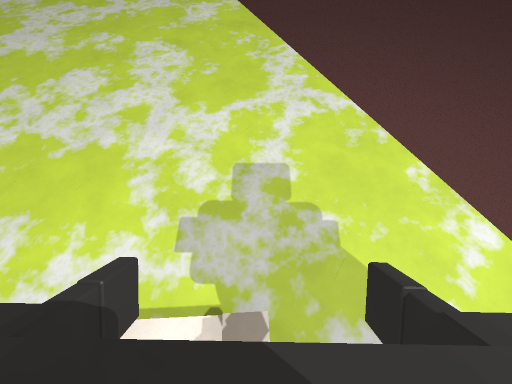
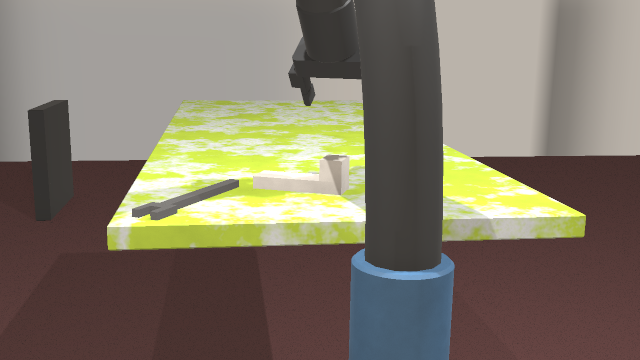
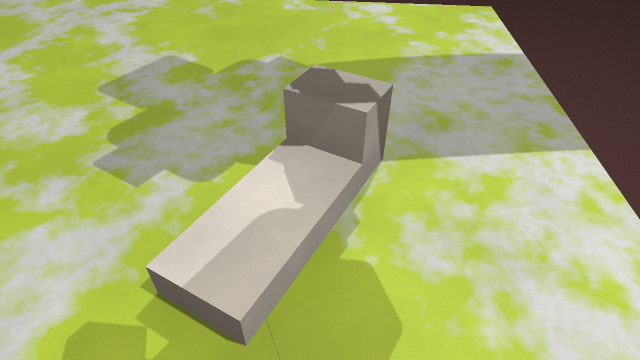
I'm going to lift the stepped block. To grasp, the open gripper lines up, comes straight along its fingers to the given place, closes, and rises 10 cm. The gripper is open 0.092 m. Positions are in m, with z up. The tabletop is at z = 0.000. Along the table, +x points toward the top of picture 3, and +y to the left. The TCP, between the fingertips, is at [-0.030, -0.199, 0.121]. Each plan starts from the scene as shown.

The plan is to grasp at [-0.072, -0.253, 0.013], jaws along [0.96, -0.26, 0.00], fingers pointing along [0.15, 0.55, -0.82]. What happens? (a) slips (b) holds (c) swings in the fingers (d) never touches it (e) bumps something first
d

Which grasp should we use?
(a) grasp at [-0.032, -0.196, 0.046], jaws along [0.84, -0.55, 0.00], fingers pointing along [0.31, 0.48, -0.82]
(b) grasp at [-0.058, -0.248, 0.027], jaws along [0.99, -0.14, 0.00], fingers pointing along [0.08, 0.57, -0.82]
(a)

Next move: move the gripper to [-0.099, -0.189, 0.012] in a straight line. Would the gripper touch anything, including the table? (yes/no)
yes

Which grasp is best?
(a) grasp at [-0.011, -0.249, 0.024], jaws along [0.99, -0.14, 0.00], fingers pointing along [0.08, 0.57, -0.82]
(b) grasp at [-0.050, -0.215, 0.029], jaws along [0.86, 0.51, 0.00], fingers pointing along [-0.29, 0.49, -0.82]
(b)

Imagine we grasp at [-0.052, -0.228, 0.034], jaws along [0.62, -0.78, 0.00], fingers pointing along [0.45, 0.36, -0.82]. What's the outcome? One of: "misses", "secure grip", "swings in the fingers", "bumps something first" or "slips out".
secure grip

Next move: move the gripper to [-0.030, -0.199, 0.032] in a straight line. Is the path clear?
Yes

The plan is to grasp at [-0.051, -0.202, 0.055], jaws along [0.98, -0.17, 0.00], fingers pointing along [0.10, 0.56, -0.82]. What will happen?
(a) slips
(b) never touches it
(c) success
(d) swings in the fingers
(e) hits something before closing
b

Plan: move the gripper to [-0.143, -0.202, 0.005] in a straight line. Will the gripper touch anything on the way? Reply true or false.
true

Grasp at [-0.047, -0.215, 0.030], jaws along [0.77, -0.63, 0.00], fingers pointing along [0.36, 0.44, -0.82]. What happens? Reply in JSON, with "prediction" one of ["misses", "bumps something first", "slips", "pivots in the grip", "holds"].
{"prediction": "holds"}

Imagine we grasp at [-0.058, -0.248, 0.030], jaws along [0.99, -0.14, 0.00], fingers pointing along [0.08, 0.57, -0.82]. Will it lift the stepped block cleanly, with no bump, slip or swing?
No
